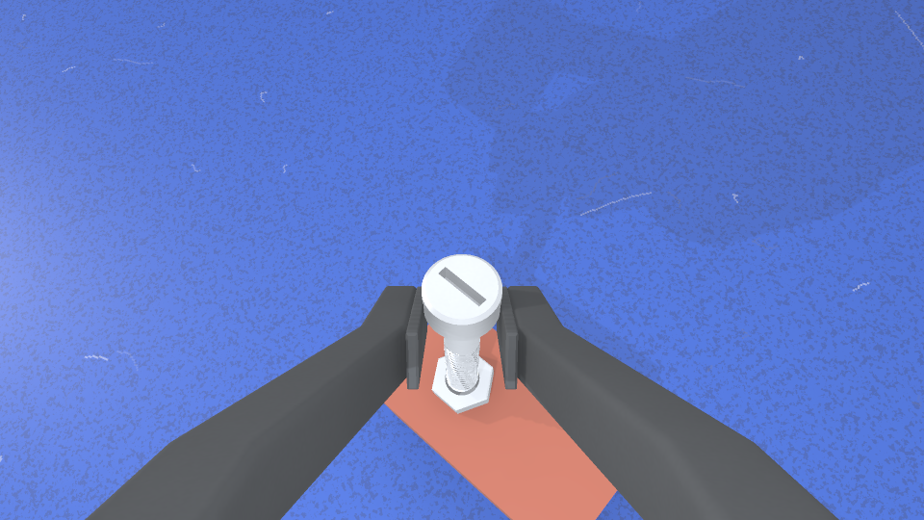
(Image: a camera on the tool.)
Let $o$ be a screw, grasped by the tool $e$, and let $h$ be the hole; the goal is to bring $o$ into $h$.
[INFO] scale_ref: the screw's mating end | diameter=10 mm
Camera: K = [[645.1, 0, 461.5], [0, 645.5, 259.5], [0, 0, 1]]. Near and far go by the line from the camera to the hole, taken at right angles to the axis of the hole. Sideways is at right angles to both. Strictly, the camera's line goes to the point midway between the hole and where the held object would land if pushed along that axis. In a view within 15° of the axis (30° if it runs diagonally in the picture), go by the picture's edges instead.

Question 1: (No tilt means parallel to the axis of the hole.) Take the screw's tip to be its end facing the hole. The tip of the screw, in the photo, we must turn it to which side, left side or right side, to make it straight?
right
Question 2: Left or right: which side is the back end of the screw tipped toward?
Right
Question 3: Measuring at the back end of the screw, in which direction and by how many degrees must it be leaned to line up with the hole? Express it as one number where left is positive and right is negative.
+9°
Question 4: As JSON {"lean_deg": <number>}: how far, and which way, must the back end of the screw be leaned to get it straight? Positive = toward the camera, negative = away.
{"lean_deg": 4}
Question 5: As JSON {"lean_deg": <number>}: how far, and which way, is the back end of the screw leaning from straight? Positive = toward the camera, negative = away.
{"lean_deg": -4}
